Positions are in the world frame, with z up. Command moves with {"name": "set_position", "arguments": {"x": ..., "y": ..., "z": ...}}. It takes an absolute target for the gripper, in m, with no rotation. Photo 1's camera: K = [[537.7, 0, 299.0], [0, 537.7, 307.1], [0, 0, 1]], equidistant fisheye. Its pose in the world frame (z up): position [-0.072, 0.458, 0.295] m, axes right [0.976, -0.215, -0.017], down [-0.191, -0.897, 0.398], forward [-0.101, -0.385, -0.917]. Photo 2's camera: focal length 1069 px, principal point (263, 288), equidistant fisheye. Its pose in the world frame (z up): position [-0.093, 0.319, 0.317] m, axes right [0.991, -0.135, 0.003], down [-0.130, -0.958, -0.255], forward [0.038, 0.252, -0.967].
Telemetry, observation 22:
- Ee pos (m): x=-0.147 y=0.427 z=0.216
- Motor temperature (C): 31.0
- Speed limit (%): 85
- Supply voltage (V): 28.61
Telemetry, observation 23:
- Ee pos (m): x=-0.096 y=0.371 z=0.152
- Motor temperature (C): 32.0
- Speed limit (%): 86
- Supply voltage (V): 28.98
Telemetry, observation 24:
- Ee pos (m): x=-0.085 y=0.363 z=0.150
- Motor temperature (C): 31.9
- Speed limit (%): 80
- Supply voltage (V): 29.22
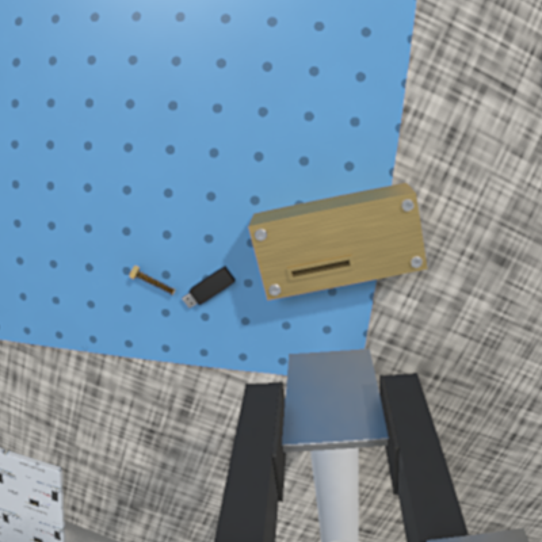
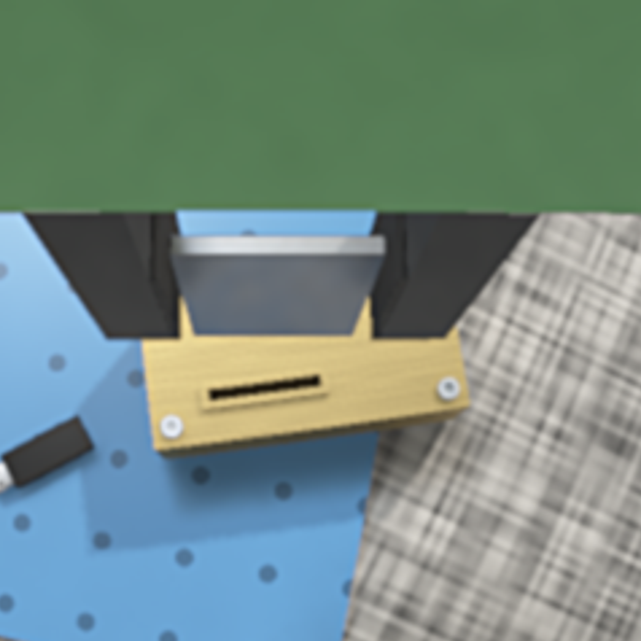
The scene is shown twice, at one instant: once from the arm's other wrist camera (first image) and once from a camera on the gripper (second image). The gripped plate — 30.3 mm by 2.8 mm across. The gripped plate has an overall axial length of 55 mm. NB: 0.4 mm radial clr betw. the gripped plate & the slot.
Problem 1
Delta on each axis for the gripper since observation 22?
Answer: x=0.062 y=-0.064 z=-0.066
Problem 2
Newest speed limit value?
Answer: 80%
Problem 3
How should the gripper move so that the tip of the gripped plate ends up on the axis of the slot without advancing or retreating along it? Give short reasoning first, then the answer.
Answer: Now at x=-0.085 y=0.363 z=0.150
Move by x=-0.001 y=0.004 z=0.000
x: -0.085 - 0.001 = -0.086
y: 0.363 + 0.004 = 0.367
z: 0.150 + 0.000 = 0.150
Answer: {"name": "set_position", "arguments": {"x": -0.086, "y": 0.367, "z": 0.150}}
